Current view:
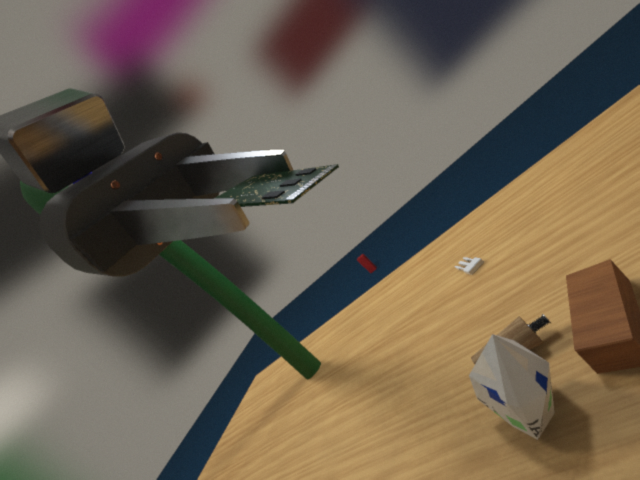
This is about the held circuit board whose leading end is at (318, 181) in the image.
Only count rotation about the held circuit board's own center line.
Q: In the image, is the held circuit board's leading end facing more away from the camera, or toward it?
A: toward
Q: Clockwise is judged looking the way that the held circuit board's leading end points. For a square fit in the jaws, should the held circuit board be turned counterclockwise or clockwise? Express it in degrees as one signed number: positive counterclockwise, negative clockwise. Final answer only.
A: -10
